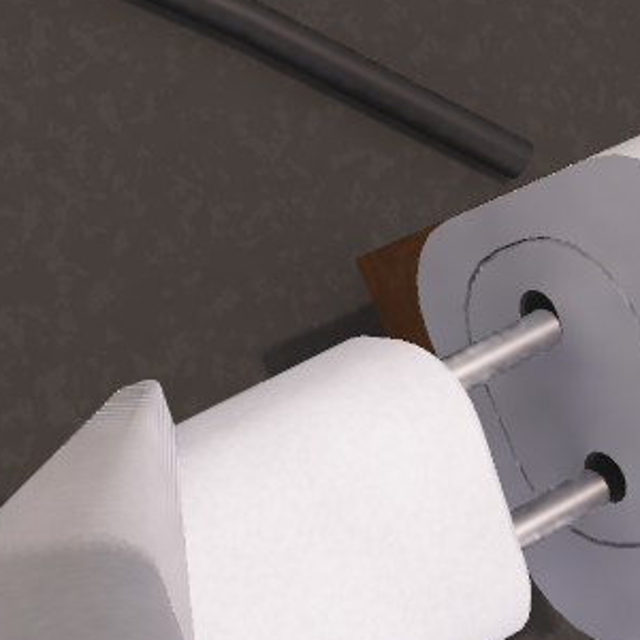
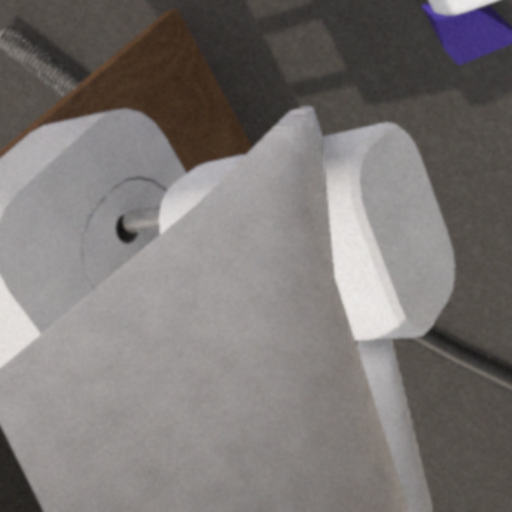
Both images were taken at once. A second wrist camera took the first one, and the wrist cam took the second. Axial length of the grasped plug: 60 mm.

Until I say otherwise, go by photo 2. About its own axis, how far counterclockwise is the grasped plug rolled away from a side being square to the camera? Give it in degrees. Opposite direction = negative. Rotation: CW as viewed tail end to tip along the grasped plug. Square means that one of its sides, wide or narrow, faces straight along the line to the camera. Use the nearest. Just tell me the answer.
+24
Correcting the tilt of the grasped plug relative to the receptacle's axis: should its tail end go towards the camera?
Yes
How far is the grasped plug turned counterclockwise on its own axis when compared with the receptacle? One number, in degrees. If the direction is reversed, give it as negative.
-12
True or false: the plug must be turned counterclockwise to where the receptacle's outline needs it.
True
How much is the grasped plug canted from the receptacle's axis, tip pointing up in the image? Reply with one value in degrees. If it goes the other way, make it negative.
-4
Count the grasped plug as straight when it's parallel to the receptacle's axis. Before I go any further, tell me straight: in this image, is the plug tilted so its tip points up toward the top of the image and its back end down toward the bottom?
No
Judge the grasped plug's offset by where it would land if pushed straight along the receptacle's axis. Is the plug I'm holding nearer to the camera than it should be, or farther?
It's nearer than it should be.
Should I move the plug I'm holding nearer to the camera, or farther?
I should move it farther.
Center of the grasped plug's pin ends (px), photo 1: (575, 406)
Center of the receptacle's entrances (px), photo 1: (572, 397)
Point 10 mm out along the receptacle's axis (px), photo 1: (501, 433)
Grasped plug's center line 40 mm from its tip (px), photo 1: (264, 572)
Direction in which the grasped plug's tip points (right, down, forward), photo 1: [0.87, -0.43, 0.24]
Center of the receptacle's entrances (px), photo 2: (150, 264)
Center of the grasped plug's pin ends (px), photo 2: (148, 263)
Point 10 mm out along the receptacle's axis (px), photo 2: (184, 263)
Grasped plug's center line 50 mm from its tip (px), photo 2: (357, 234)
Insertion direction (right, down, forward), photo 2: [-0.77, 0.10, 0.63]
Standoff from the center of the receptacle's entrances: 0.7 mm
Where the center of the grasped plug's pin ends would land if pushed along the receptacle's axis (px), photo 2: (146, 263)
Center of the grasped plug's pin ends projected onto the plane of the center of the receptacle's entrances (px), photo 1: (580, 404)
